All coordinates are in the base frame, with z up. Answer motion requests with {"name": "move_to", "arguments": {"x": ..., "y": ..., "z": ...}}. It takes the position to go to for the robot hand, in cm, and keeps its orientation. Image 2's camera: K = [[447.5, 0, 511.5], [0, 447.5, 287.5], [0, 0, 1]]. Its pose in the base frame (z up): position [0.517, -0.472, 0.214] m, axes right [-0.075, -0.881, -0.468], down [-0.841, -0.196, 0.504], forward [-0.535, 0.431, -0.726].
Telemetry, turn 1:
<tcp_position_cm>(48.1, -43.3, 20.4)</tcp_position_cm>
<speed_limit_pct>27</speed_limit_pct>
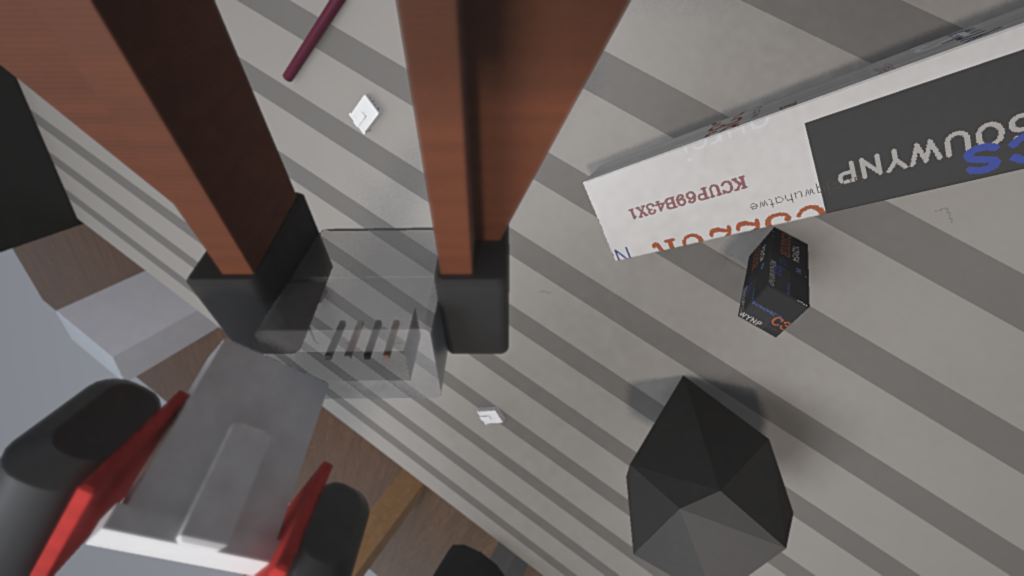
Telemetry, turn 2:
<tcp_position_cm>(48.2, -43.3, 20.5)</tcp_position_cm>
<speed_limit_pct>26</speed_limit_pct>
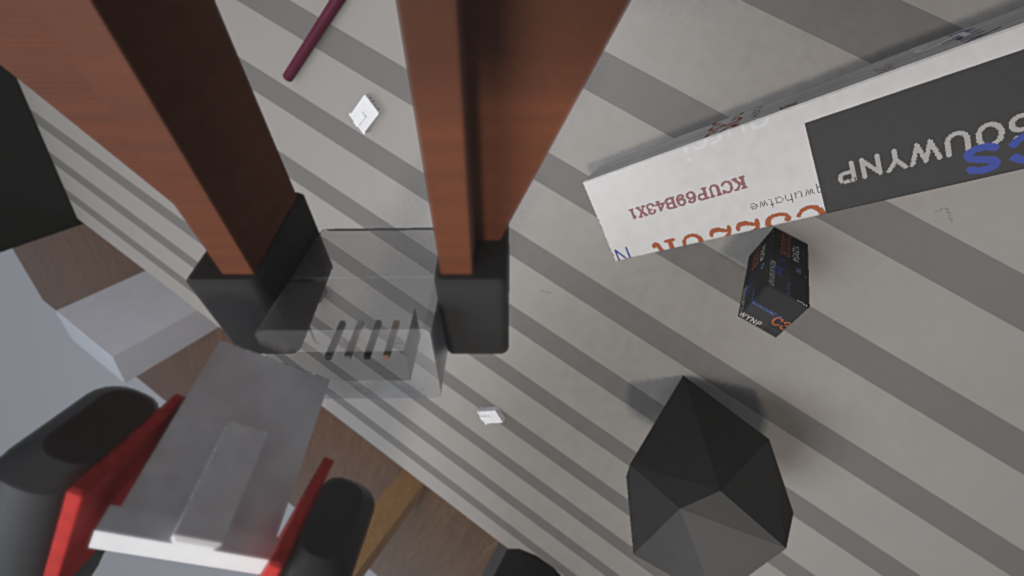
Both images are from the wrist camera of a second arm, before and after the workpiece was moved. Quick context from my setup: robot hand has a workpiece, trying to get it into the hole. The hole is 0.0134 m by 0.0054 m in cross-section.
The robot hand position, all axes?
(48.2, -43.3, 20.5)

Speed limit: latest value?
26%

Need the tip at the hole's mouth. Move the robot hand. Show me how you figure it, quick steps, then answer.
Now at (48.2, -43.3, 20.5)
Move by (-0.1, -0.8, -0.5)
x: 48.2 - 0.1 = 48.1
y: -43.3 - 0.8 = -44.1
z: 20.5 - 0.5 = 20.0
Final answer: {"name": "move_to", "arguments": {"x": 48.1, "y": -44.1, "z": 20.0}}

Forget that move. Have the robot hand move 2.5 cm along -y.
{"name": "move_to", "arguments": {"x": 48.2, "y": -45.8, "z": 20.5}}
